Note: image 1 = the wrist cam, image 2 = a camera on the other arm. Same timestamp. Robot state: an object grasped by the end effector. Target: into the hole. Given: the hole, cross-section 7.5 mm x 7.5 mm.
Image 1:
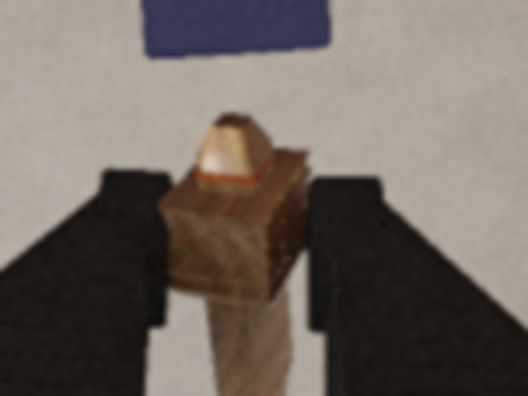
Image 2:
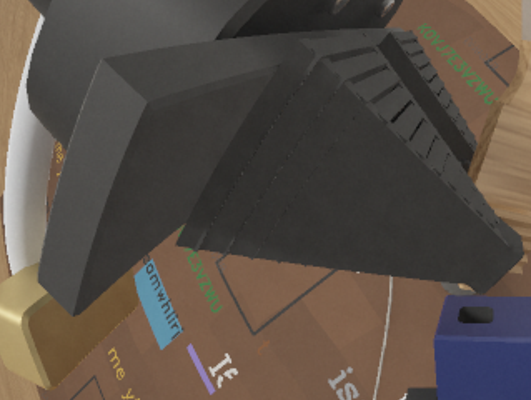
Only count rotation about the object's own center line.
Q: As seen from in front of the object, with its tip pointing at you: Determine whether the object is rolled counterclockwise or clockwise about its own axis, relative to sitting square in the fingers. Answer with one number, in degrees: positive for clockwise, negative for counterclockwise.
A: 20

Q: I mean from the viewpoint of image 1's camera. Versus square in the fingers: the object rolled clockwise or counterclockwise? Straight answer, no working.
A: clockwise

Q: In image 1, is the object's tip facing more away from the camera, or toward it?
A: toward

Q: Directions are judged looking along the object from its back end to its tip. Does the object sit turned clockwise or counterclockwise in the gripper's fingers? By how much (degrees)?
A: 20 degrees counterclockwise

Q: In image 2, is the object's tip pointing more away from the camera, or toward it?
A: away

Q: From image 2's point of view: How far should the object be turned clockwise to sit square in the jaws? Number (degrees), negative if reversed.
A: 20
